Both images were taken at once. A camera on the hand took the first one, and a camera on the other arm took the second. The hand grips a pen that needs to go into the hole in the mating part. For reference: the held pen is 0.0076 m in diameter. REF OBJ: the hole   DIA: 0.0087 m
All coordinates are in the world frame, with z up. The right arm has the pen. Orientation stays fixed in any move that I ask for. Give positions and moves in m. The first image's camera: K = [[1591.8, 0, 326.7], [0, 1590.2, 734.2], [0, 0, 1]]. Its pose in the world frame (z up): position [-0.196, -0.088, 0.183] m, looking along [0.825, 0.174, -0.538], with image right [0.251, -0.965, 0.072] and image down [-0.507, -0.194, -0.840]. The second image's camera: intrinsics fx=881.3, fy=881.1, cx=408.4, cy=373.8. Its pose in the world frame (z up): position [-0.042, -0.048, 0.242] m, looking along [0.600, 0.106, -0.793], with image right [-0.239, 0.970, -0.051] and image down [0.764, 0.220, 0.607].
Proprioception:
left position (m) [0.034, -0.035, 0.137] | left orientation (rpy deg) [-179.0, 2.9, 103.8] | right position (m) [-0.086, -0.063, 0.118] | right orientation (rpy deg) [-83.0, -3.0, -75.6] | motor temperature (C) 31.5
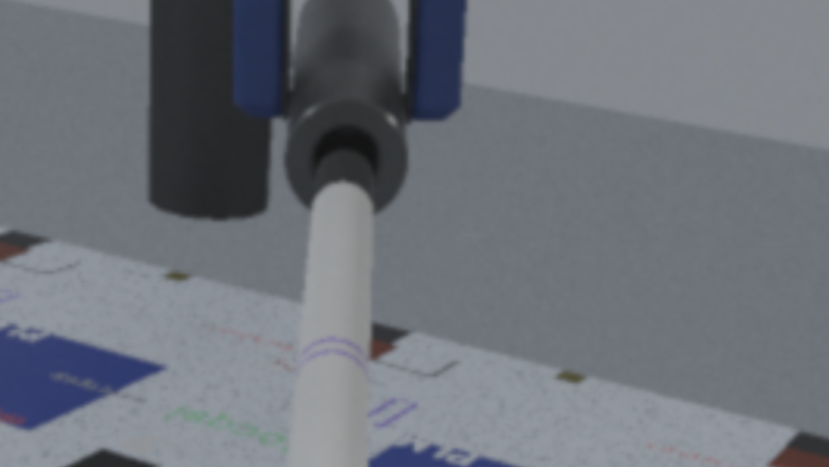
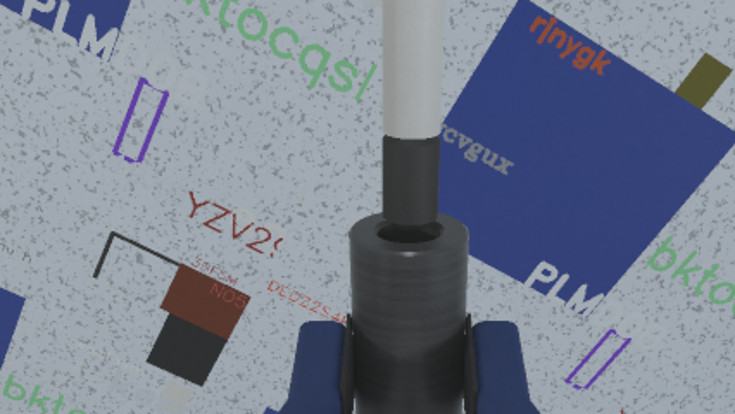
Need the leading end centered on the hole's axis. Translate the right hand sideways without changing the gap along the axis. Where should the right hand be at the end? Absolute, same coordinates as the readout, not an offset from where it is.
[-0.086, -0.063, 0.120]
